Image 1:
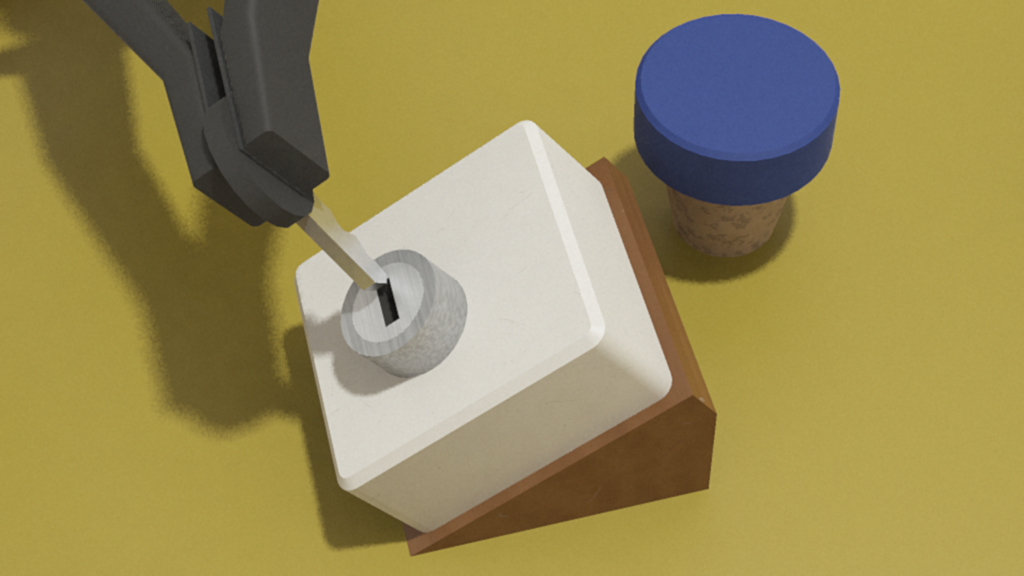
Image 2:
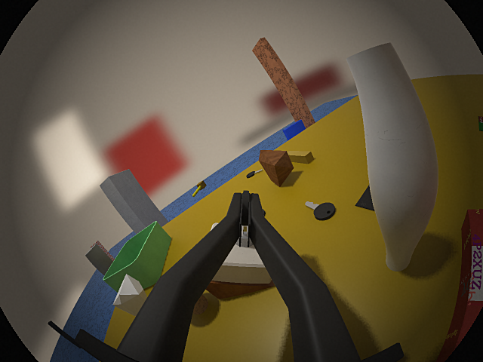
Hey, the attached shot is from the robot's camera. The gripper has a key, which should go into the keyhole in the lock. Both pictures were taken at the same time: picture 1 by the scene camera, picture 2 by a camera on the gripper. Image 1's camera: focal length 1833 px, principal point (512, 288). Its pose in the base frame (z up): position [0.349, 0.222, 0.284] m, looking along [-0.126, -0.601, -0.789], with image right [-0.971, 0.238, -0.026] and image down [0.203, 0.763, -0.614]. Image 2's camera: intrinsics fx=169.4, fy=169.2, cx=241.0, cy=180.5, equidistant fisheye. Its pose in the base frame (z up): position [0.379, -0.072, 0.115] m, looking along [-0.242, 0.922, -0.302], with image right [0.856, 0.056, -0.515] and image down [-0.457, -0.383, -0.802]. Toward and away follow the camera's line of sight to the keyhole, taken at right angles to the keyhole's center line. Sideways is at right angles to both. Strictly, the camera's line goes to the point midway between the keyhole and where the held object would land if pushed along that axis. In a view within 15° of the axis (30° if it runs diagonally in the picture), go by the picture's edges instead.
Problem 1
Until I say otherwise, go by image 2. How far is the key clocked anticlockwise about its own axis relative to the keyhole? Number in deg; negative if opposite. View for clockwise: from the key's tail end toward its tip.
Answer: 1
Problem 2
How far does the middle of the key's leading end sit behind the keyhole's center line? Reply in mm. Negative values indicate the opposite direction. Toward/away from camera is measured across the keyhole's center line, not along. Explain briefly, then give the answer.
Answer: Image 2: tip at (244, 233), keyhole at (244, 230)
Image 1: tip at (380, 282), keyhole at (387, 302)
Let g be the gap along the axis, d the offset away from image 2's camera, and s the offset to the right in image 2
s ≈ 0.1 mm
In image 2 it looks -2.2 mm out along the axis: 0.77 g + 0.63 d = -2.2
In image 1 it looks 2.9 mm out along the axis: 0.71 g - 0.6 d + 0.36 s = 2.9
Solving: g = 0.5 mm, d = -4.1 mm
=> -4.1
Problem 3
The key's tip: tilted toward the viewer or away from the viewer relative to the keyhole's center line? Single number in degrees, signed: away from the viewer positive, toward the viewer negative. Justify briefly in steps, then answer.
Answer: Tip at (244, 233)
30 mm back along its center line: (245, 208)
If it were straight, that would be at (246, 200)
The difference has a component of 7.0 px toward the viewer
At about 0.76 px/mm, that's 7.0 / 0.76 = 9.2 mm
Its tail end leans asin(9.2 / 30) = 18° that way, so its tip points away from the viewer
=> 18
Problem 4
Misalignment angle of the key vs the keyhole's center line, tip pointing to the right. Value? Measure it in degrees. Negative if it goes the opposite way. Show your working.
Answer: Tip at (244, 233)
30 mm back along its center line: (245, 208)
If it were straight, that would be at (246, 200)
The difference has a component of 0.2 px to the left
At about 1.49 px/mm, that's 0.2 / 1.49 = 0.1 mm
Its tail end leans asin(0.1 / 30) = 0° that way
=> 0
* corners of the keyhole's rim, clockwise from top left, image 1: (375, 286), (389, 277), (399, 318), (385, 327)
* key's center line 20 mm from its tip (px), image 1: (303, 205)
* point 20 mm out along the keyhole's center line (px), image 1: (313, 251)
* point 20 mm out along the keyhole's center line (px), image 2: (245, 209)
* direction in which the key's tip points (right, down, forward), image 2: [0.00, 0.76, 0.65]
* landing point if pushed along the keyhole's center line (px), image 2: (244, 233)
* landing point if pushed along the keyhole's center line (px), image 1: (382, 284)
